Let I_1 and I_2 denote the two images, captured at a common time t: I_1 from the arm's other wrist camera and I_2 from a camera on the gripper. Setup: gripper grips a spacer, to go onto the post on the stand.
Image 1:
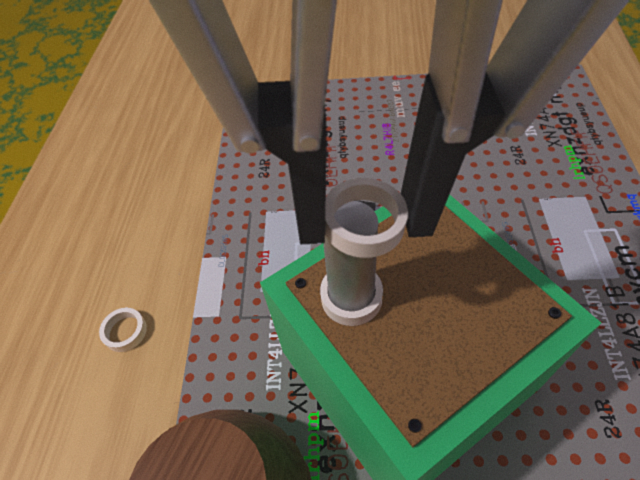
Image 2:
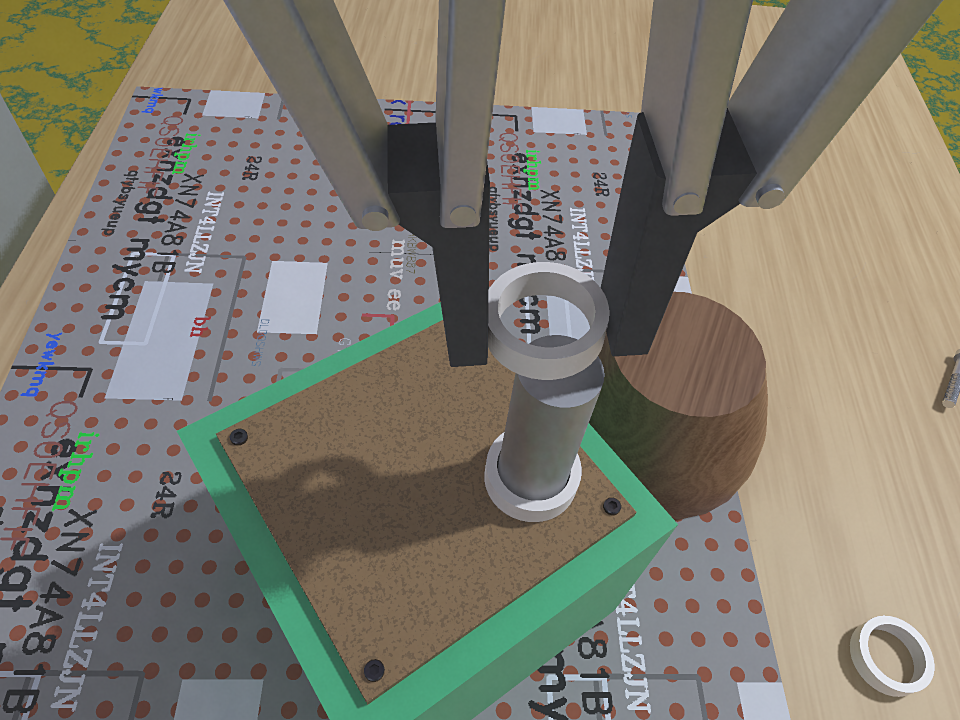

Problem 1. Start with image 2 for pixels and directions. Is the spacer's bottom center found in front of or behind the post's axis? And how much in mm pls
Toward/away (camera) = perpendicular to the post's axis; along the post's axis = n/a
Behind, 5.0 mm

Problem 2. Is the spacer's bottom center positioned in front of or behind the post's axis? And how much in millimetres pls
Behind, 5.0 mm

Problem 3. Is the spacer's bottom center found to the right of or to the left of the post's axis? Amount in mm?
Left, 6.3 mm

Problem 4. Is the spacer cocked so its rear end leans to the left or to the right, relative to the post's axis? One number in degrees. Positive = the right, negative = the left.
-4

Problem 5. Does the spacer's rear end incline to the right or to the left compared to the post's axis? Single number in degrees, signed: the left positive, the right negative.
4

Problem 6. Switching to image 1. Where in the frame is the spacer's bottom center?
(363, 224)

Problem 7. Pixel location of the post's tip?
(349, 222)

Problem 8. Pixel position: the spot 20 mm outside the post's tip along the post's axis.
(348, 187)

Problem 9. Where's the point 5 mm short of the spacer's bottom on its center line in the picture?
(364, 215)

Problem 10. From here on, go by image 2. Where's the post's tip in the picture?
(560, 369)

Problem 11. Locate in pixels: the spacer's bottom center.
(543, 330)

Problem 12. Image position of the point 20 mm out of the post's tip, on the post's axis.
(574, 319)

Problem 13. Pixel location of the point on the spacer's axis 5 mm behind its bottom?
(545, 317)

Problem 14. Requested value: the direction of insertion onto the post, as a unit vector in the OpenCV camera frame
[-0.07, 0.58, 0.81]

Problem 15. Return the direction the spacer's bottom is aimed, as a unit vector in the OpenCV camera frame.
[0.00, 0.58, 0.82]

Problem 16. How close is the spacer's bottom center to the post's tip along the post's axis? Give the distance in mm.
7.2 mm

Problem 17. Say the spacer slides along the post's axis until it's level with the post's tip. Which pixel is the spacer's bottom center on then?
(539, 348)

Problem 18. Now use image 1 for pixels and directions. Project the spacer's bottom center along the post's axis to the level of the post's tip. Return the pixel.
(363, 235)

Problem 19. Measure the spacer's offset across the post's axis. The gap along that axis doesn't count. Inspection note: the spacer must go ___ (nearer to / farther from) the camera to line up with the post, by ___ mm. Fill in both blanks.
Farther from, 6.3 mm

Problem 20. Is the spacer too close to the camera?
Yes.
